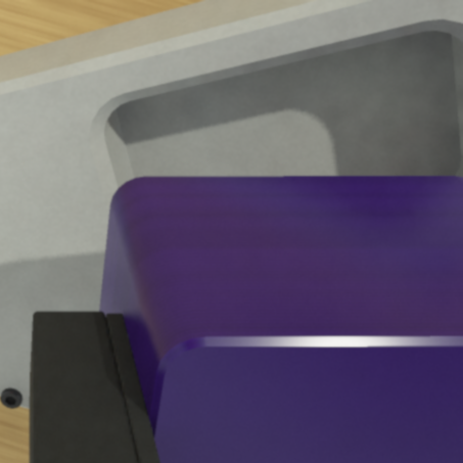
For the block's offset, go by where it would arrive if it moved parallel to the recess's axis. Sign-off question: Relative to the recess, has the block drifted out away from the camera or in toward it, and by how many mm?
Out away from the camera, 6.3 mm
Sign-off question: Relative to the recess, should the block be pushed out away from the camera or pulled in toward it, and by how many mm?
In toward the camera, 6.3 mm
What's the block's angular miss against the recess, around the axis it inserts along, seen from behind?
20 degrees clockwise
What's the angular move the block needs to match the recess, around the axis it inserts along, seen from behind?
20 degrees counterclockwise
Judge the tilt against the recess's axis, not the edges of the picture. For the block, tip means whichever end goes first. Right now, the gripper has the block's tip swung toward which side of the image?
Left
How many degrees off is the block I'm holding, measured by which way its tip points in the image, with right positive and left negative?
-14°
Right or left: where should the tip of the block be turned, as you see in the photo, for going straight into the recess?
right
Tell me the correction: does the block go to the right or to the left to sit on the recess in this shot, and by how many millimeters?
To the right, 2.0 millimeters
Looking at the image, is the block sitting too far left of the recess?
Yes
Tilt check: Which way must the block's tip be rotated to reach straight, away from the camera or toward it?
The tip must be rotated 4° away from the camera.
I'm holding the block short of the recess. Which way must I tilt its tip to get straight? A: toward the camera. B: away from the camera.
B
